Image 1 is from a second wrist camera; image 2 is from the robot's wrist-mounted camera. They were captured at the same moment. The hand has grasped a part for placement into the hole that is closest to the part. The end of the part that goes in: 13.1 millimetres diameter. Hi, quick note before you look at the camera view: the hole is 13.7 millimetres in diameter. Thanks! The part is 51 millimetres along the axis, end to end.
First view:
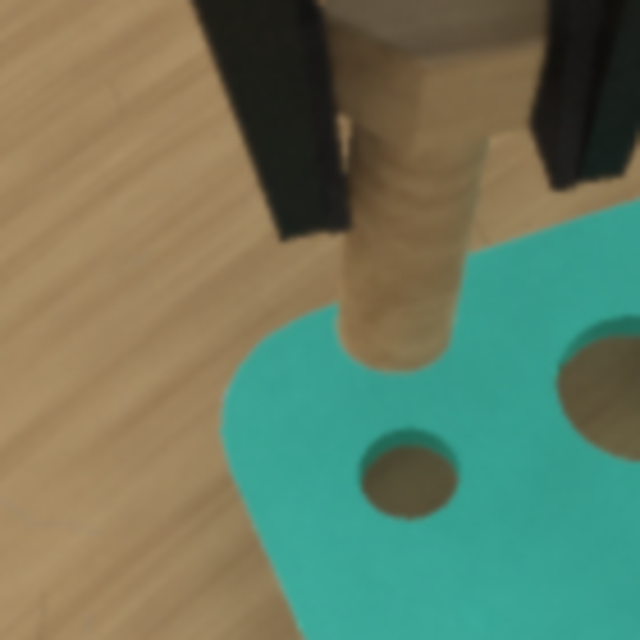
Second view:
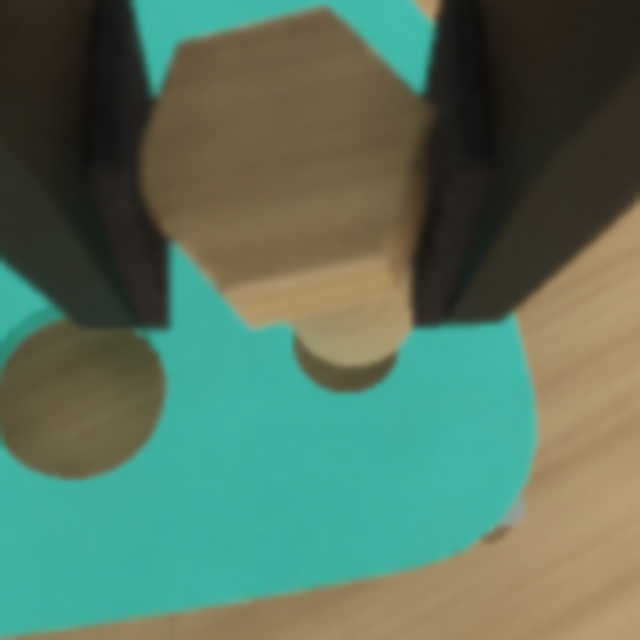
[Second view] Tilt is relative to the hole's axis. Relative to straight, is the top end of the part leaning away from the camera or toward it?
It leans 7.7 degrees toward the camera.
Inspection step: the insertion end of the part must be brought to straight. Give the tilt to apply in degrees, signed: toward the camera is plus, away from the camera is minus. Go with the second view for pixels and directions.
7.7°
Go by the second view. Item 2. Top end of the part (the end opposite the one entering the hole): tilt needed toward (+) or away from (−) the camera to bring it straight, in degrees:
-7.7°
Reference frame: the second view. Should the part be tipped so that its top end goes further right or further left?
right
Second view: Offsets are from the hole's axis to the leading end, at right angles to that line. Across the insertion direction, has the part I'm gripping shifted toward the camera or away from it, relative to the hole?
It has shifted toward the camera.
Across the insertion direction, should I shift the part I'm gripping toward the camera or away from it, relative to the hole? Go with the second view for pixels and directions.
I should shift it away from the camera.
